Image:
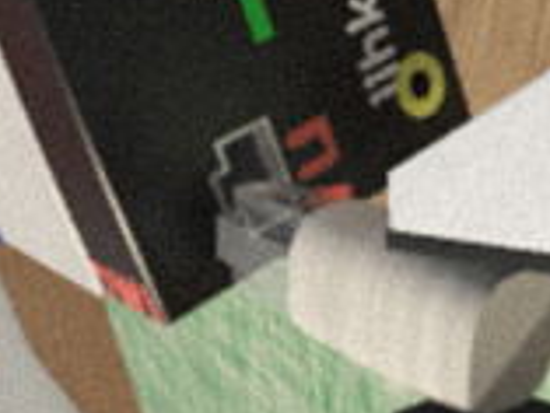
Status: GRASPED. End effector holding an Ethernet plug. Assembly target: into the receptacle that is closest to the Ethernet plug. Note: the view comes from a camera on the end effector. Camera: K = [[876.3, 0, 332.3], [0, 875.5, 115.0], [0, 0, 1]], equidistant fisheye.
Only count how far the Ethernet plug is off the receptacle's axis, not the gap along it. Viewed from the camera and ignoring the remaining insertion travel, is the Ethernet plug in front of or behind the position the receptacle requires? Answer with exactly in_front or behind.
in_front
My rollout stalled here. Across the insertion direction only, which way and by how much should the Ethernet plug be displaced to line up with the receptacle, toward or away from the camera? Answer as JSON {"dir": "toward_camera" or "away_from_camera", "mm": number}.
{"dir": "away_from_camera", "mm": 2}
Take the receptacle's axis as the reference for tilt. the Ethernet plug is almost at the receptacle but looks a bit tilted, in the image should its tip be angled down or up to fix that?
its tip should be angled down.
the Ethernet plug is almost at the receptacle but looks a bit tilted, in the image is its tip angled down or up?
its tip is angled up.
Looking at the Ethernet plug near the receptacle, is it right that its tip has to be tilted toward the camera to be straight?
No
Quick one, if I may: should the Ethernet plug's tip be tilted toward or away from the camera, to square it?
Away
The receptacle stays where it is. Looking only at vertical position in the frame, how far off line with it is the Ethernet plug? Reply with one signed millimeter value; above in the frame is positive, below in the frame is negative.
-6 mm
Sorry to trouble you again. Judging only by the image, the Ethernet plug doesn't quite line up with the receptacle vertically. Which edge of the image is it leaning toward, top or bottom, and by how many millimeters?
Bottom, 6 mm
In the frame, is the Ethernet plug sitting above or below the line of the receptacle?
Below
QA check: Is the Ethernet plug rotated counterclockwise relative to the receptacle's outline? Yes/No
No
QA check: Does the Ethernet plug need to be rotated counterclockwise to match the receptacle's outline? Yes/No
Yes
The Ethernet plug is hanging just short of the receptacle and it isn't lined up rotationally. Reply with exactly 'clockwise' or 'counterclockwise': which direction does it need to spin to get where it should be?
counterclockwise
